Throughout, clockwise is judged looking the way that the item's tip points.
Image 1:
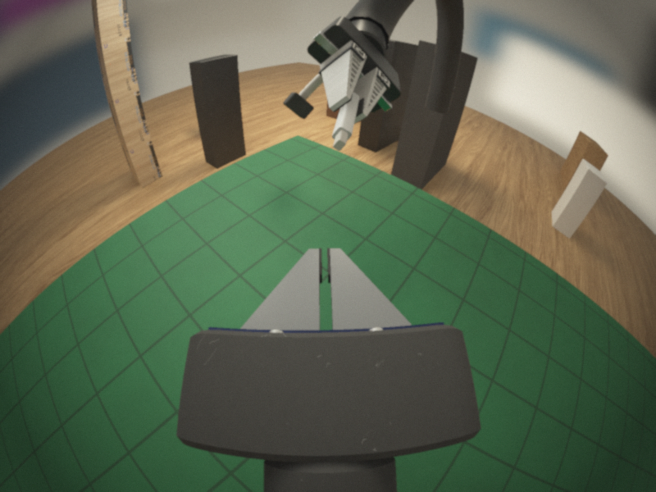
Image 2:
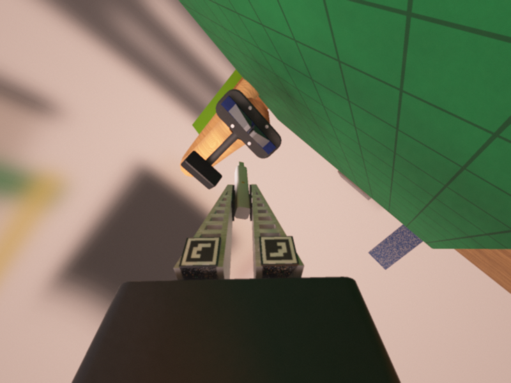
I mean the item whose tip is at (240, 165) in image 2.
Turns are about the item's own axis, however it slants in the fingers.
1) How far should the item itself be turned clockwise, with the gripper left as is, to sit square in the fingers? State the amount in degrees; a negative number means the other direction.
-14.7

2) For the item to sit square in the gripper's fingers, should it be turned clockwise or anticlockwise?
Anticlockwise
